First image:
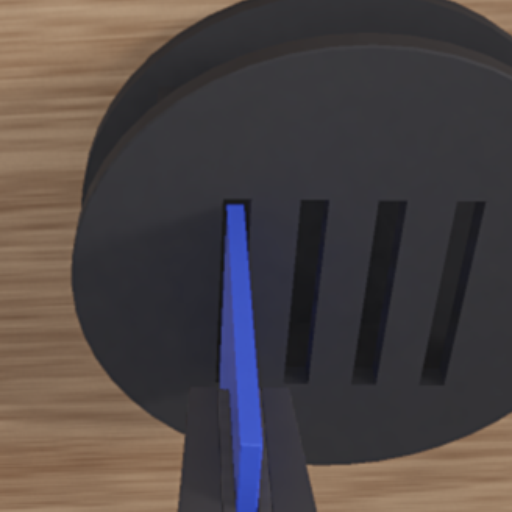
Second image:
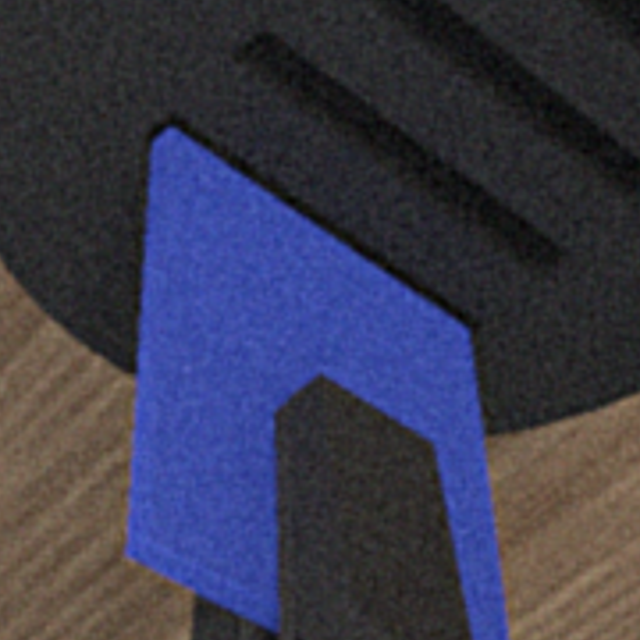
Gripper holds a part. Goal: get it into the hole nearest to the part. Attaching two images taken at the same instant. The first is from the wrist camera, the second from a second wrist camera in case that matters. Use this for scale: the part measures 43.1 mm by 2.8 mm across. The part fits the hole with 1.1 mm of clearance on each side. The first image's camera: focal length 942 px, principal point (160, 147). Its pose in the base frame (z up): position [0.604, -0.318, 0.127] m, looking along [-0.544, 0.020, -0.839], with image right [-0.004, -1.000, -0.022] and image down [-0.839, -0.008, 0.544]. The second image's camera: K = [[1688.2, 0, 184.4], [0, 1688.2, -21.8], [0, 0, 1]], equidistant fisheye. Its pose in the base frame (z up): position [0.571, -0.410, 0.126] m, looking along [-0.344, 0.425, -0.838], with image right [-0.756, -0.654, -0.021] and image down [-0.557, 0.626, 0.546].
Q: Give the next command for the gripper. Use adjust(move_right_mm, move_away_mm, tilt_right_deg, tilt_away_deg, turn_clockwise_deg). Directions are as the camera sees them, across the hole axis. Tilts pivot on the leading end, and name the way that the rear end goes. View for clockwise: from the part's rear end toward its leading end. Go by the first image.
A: adjust(0.3, 0.0, 0, 0, 0)

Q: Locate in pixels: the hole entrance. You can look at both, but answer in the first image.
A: (232, 297)

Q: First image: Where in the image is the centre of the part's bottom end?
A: (230, 298)

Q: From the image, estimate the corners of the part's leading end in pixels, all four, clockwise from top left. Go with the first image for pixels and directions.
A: (227, 204), (243, 204), (233, 379), (219, 379)

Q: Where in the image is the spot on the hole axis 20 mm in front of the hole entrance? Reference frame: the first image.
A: (237, 377)

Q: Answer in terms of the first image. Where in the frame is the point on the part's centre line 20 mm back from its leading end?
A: (235, 378)

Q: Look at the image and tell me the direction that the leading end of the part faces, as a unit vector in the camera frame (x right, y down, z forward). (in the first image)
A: [0.03, -0.54, 0.84]

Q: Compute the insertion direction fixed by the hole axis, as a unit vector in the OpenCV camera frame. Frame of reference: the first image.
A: [0.02, -0.54, 0.84]

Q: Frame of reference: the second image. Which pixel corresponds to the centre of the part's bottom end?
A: (318, 240)

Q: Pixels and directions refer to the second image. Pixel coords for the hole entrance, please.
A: (320, 237)

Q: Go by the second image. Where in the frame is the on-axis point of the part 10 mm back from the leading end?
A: (322, 307)

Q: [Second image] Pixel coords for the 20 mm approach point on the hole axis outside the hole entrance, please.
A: (328, 376)

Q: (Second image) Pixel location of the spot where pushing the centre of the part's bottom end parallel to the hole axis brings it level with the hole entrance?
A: (318, 239)

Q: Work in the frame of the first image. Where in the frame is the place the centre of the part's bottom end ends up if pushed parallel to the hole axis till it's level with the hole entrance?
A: (230, 297)
